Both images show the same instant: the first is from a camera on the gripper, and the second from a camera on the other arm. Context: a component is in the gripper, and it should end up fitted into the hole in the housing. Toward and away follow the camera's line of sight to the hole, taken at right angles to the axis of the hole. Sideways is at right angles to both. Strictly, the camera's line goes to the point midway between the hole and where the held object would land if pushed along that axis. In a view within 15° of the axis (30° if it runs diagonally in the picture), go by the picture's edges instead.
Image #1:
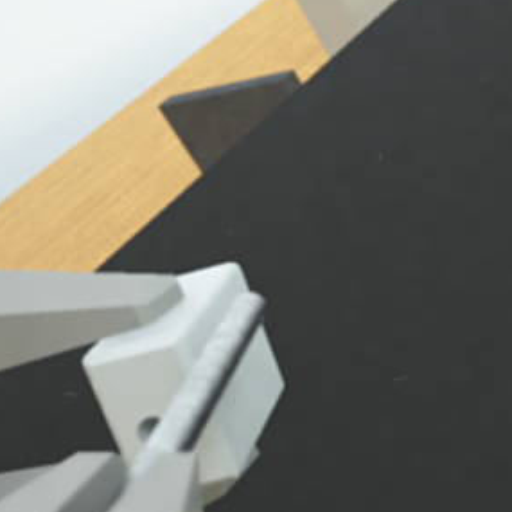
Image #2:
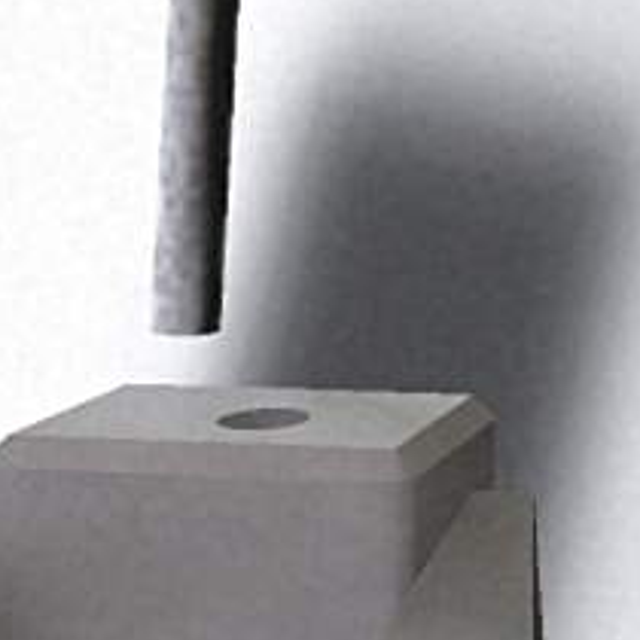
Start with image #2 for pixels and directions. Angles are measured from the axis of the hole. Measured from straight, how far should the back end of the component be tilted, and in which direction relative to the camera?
2°, away from the camera
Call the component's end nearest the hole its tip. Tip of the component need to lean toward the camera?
Yes
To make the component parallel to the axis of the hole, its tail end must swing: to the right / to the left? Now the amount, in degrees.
3° left
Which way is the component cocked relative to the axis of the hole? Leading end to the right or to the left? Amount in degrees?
3° left
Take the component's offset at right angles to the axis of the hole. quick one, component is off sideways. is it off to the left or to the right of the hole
to the left
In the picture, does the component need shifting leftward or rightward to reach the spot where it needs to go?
It needs shifting rightward.
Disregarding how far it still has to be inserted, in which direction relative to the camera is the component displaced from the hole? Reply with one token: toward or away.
away
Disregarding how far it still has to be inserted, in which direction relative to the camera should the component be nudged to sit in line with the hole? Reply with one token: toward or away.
toward
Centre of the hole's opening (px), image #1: (155, 432)
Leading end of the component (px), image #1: (250, 307)
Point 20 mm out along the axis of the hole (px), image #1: (106, 501)
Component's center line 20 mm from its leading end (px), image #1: (213, 370)
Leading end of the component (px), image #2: (185, 329)
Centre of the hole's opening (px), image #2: (264, 418)
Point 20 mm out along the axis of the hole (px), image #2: (267, 110)
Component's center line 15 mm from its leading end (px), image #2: (196, 138)
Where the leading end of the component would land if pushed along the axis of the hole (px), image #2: (184, 341)
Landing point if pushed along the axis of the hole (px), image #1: (251, 305)
